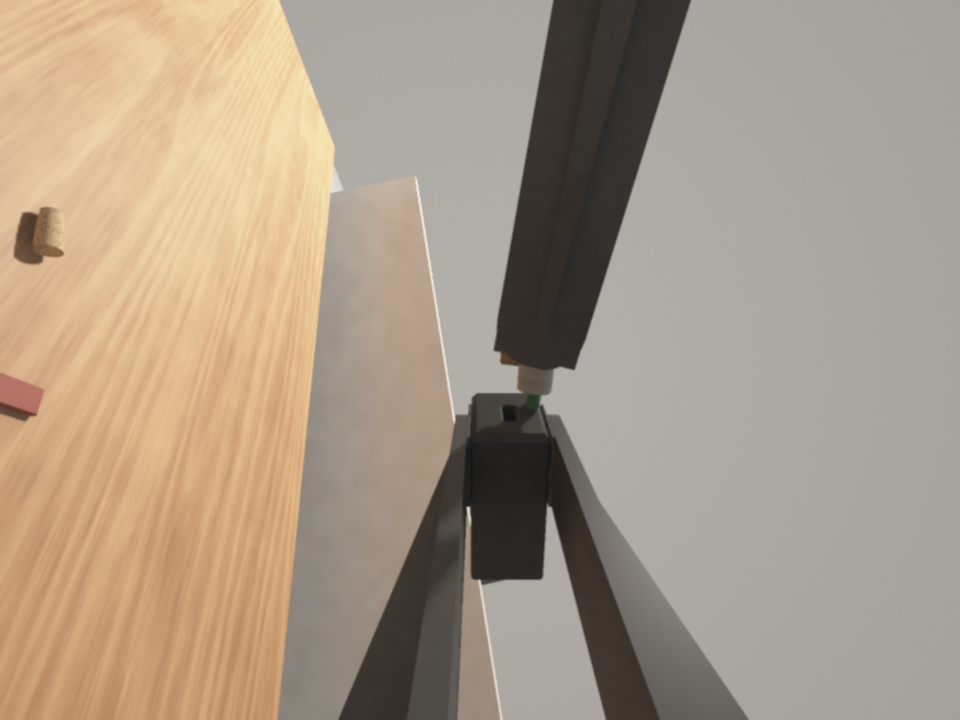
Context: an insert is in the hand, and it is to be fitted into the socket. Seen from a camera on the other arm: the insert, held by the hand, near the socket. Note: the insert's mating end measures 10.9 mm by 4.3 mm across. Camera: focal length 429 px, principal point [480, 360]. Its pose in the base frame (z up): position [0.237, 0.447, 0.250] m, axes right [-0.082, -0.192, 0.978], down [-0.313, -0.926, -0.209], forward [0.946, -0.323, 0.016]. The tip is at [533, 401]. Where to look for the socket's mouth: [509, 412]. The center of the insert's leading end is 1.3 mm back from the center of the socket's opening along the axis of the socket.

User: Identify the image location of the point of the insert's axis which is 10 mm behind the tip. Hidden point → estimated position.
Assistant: [536, 374]
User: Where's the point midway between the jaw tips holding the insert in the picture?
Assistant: [538, 339]
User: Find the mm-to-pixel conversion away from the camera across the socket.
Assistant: 1.4
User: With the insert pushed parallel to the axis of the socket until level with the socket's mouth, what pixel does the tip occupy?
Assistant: [533, 404]
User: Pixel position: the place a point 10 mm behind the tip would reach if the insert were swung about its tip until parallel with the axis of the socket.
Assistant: [535, 372]
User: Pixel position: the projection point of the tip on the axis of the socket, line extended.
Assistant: [510, 409]
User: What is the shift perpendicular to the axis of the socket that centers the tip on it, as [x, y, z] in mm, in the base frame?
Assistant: [-5.6, 1.7, -8.6]
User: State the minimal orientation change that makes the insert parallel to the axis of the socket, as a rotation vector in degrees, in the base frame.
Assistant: [0, 2, -9]
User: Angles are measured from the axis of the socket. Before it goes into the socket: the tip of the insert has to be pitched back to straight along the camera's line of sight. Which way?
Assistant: Toward the lens
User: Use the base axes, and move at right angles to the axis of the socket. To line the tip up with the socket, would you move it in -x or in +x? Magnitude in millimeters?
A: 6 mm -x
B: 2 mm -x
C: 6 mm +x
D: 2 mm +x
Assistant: A
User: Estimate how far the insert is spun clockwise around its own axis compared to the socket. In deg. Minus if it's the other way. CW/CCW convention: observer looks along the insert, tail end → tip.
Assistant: 14
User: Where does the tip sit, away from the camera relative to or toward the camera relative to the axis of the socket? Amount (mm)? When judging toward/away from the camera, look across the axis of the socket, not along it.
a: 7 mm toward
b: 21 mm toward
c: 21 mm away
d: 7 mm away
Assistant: d
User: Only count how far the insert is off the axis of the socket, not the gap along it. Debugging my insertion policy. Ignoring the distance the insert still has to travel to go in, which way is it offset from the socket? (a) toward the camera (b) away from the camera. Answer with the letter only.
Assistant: b
